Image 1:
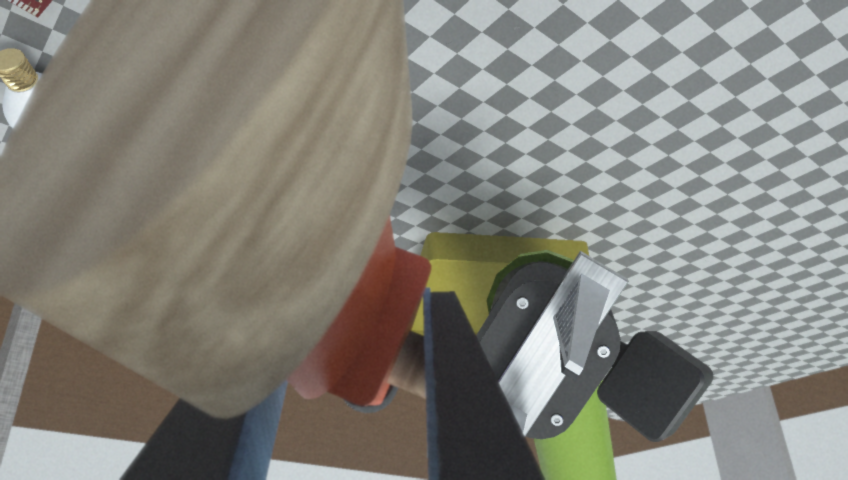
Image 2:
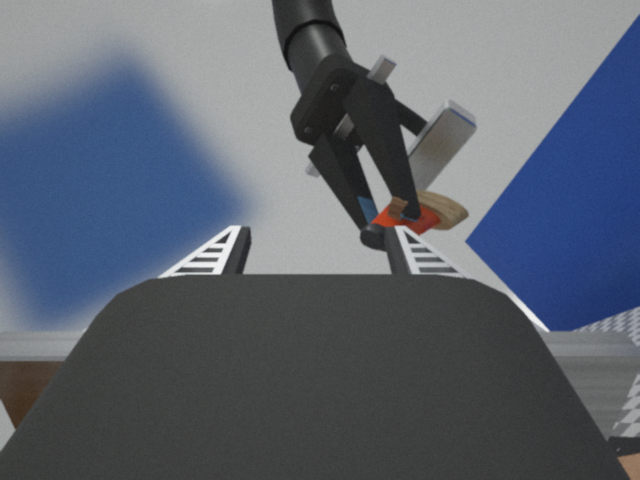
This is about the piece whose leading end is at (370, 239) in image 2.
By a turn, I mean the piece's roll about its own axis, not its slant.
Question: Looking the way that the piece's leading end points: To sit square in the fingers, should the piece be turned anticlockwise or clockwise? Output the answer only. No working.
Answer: Anticlockwise

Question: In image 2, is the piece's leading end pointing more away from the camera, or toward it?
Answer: Toward

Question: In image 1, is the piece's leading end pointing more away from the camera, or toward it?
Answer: Away

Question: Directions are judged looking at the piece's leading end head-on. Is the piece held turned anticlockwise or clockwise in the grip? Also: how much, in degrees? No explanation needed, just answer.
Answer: Anticlockwise, 24 degrees

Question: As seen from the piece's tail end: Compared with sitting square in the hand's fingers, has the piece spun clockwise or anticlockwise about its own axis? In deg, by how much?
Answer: Clockwise, 24 degrees
